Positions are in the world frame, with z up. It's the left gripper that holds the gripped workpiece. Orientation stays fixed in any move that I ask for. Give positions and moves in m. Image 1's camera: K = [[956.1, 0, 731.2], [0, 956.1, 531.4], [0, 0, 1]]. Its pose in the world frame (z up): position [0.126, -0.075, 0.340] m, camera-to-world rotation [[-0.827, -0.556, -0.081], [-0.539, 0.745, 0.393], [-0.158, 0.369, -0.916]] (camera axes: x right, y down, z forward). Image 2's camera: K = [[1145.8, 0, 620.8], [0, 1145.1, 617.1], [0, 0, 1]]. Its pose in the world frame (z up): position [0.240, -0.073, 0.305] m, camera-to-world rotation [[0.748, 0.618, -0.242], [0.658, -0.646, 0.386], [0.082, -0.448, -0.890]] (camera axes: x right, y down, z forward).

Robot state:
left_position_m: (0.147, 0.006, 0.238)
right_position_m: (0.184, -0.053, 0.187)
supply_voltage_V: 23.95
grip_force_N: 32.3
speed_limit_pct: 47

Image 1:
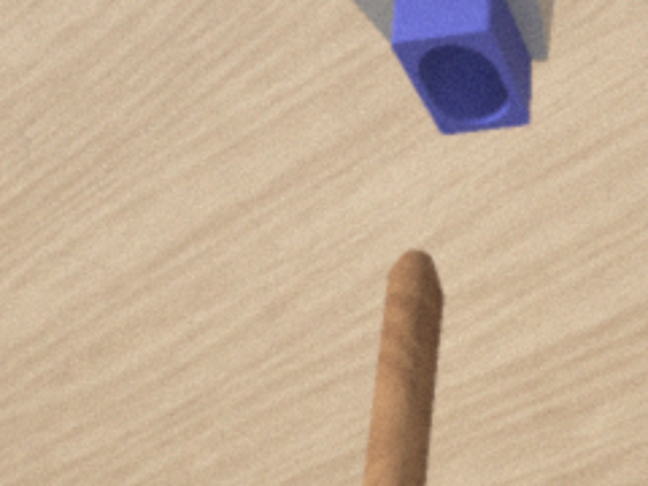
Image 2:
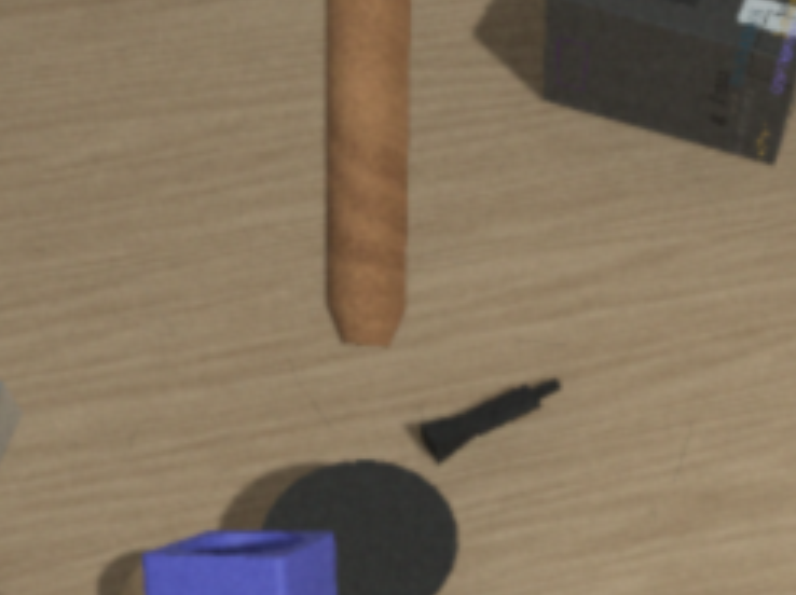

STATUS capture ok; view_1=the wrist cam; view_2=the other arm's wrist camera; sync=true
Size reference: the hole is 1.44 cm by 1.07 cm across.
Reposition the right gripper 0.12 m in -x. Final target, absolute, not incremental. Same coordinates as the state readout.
(0.064, -0.053, 0.187)
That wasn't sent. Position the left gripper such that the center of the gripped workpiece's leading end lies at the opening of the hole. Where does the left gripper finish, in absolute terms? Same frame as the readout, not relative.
(0.154, -0.017, 0.233)
